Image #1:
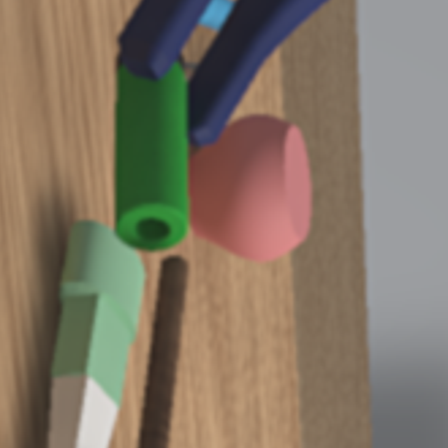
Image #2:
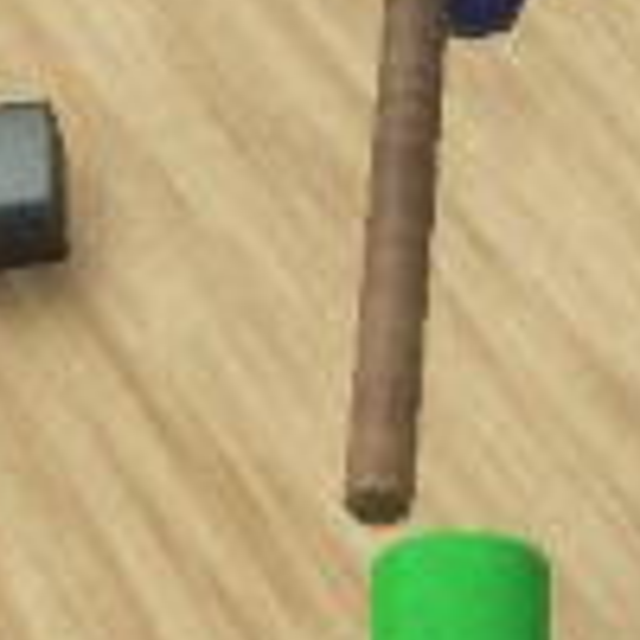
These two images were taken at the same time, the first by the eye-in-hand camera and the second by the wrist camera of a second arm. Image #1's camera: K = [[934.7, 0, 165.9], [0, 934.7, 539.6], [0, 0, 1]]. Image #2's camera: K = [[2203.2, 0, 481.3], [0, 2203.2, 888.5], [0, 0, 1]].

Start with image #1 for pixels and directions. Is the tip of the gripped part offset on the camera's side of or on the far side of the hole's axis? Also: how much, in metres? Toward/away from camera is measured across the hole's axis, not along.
far side, 0.004 m

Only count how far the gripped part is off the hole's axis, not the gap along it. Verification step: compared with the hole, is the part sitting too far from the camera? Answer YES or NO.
YES

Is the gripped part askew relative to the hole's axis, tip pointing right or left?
right
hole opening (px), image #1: (151, 230)
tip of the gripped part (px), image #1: (175, 260)
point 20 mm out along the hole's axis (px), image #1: (152, 347)
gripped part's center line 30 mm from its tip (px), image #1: (153, 437)
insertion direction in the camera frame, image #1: [-0.01, -0.95, 0.32]
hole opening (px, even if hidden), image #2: (460, 563)
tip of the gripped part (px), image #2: (377, 516)
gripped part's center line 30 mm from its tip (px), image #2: (407, 123)
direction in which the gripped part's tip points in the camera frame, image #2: [-0.05, 0.94, -0.34]
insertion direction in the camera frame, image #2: [0.00, 0.97, -0.25]
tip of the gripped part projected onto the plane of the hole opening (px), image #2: (376, 554)
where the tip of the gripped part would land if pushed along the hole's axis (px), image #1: (175, 246)
